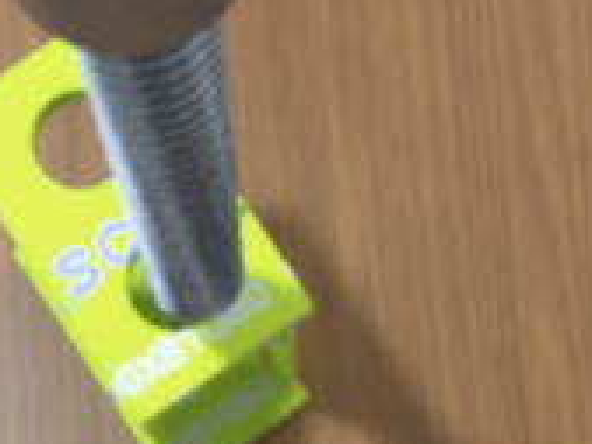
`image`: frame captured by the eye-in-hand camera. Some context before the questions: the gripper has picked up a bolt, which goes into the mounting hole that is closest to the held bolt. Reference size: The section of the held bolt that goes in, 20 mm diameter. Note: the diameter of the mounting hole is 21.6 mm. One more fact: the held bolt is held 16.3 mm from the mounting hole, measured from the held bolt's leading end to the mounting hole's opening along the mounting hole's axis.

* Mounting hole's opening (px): (175, 280)
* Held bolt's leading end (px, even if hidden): (196, 274)
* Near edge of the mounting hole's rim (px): (187, 330)
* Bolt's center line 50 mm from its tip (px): (173, 160)
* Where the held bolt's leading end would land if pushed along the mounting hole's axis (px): (202, 301)
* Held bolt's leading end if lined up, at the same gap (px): (167, 252)
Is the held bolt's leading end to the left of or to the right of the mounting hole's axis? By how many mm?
Right, 4.5 mm
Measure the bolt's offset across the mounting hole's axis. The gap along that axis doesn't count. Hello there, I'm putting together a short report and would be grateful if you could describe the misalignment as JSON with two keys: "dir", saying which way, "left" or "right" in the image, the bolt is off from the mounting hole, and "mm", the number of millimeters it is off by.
{"dir": "right", "mm": 4.5}
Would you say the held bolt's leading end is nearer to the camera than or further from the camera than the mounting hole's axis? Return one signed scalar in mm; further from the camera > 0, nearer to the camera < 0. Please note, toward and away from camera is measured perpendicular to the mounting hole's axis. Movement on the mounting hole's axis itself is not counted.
-5.6
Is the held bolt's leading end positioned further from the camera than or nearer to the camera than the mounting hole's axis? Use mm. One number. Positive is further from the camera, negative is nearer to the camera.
-5.6
